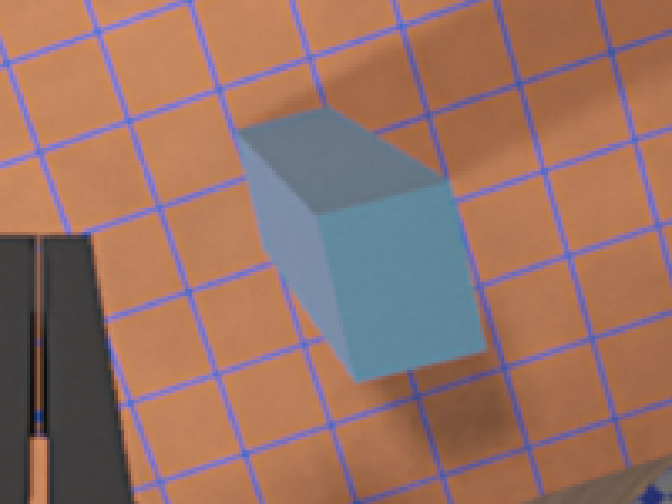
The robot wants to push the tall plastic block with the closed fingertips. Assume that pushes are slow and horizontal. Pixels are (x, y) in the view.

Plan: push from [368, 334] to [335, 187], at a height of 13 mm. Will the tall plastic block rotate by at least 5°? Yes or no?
Yes
